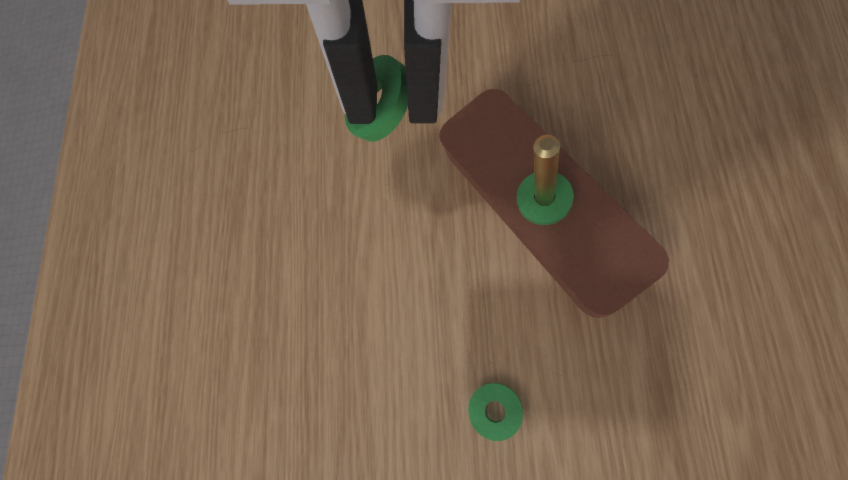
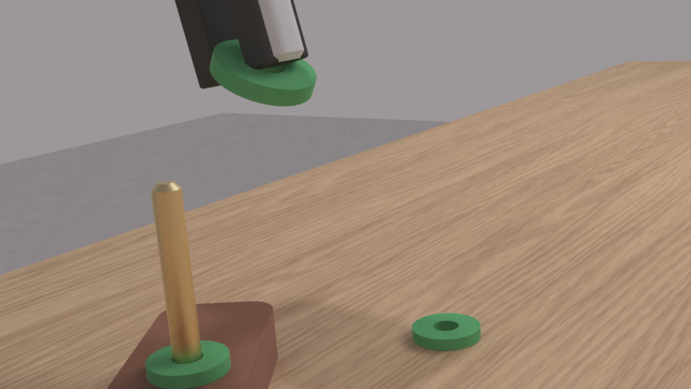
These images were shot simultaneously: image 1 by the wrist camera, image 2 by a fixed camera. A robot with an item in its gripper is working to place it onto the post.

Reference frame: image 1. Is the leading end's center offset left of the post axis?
yes
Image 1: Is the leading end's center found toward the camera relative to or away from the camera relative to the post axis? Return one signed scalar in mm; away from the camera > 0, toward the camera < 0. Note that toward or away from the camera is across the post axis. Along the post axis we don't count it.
+15.3
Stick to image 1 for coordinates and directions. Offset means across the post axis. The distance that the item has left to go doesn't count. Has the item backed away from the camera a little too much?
Yes
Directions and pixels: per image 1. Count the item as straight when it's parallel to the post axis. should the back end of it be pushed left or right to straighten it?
right
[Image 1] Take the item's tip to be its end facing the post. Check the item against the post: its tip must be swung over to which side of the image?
Left
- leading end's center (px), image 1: [382, 102]
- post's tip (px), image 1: [546, 143]
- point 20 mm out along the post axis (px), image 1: [548, 111]
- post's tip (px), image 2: [165, 182]
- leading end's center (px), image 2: [261, 80]
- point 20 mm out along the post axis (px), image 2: [155, 107]
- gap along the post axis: 28.1 mm
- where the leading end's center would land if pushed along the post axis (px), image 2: [273, 204]
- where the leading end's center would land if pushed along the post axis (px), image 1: [410, 146]
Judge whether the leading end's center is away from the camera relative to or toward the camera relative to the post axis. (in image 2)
toward
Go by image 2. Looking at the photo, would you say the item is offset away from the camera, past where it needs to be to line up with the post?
No
